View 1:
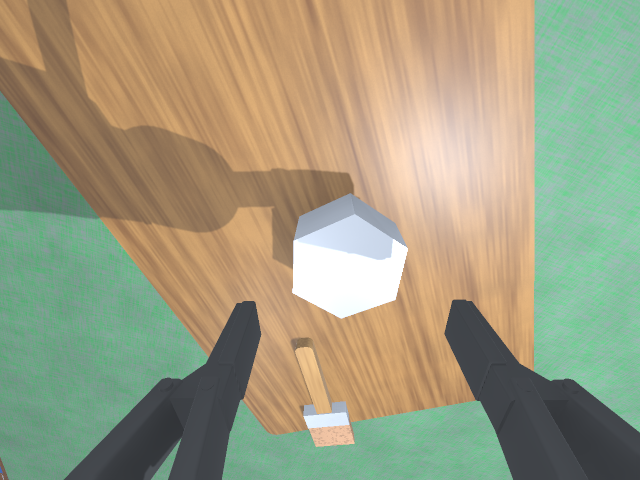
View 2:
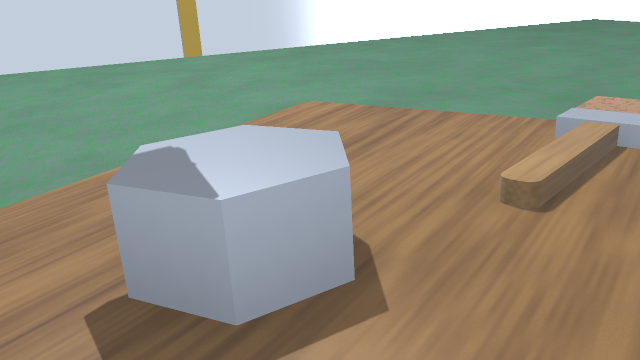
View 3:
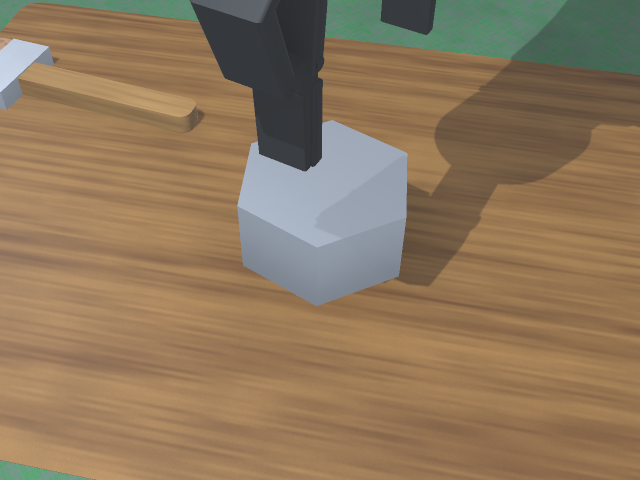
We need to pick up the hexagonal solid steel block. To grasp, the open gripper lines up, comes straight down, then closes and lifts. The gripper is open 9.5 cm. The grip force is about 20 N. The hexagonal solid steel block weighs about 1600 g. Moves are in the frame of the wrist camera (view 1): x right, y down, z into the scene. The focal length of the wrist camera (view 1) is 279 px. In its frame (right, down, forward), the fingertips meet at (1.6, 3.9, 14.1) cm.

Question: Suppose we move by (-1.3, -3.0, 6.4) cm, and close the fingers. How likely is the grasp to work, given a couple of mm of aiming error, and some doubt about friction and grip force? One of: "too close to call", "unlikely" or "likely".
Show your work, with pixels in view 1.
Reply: Open fingertips: (260, 253) and (389, 251)
Their height above the table: 2.8 cm
Way in: a finger hits the hexagonal solid steel block at (403, 246).
Answer: unlikely

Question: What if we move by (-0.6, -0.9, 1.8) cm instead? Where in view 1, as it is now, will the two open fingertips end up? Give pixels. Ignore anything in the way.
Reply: (255, 293) and (422, 291)

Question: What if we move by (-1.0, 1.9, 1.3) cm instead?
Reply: (245, 346) and (418, 346)

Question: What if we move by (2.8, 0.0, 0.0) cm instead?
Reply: (313, 318) and (503, 317)

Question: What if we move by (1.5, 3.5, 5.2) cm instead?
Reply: (296, 347) and (435, 347)
